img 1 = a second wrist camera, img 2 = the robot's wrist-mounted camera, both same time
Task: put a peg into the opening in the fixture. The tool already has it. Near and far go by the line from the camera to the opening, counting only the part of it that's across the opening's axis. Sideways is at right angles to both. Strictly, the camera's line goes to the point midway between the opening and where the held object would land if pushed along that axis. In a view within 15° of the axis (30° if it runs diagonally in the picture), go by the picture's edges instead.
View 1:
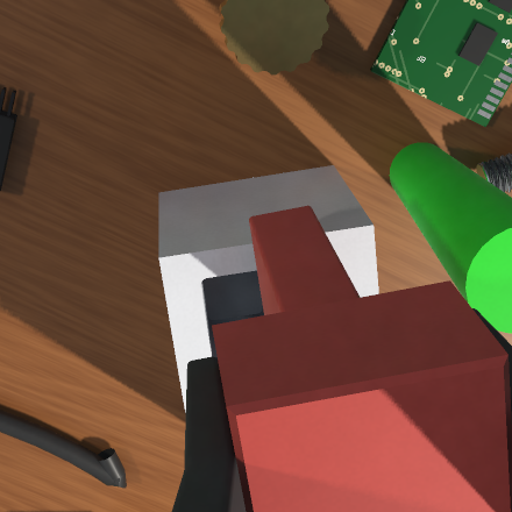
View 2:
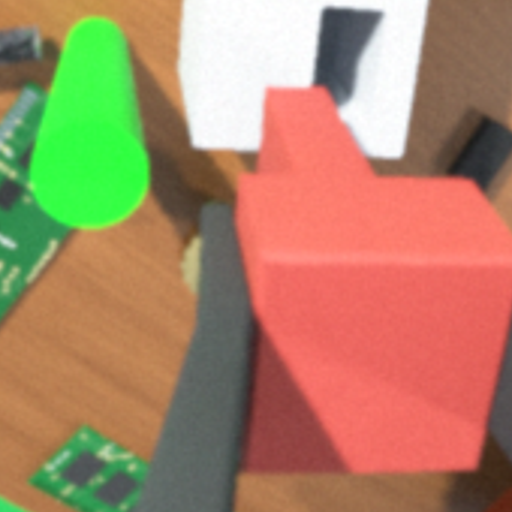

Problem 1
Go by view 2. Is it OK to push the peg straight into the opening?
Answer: No. Move the peg 18.2 mm right and 6.5 mm closer to the camera. Then slide it straight in.
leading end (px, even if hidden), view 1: (287, 266)
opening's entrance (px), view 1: (241, 330)
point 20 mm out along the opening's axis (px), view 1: (248, 368)
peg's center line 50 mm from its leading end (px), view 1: (329, 371)
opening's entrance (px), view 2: (346, 68)
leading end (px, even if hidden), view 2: (289, 141)
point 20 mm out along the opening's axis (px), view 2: (368, 99)
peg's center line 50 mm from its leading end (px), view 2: (331, 247)
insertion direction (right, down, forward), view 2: [-0.06, -0.45, 0.89]
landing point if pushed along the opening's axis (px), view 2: (285, 132)
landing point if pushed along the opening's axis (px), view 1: (284, 257)
